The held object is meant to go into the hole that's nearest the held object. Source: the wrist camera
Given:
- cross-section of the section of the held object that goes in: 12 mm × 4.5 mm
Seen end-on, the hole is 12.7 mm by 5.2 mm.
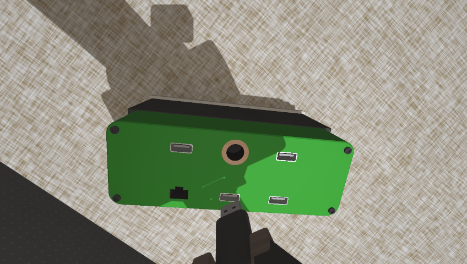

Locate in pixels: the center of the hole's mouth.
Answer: [229, 197]
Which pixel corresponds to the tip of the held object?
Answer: [230, 206]
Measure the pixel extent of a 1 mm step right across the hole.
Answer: 1.5
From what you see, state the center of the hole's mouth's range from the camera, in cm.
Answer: 15.4 cm
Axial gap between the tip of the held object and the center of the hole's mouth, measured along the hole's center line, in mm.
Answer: 14.8 mm
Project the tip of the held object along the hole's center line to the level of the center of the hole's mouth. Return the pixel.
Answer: [229, 193]
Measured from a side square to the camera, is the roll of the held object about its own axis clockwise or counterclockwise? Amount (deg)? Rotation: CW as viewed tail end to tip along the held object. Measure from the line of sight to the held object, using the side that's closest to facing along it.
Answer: Counterclockwise, 20 degrees
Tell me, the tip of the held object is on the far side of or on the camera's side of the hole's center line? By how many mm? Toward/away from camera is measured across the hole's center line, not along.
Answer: Camera's side, 3.3 mm
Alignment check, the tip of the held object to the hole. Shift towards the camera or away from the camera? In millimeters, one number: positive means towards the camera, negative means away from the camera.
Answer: -3.3
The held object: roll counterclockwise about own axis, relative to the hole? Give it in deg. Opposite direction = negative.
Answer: 31
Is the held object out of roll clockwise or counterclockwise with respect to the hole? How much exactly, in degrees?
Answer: Counterclockwise, 31 degrees
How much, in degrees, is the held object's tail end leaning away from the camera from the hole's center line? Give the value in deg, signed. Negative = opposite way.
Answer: 0
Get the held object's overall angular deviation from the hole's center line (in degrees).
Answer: 0 degrees
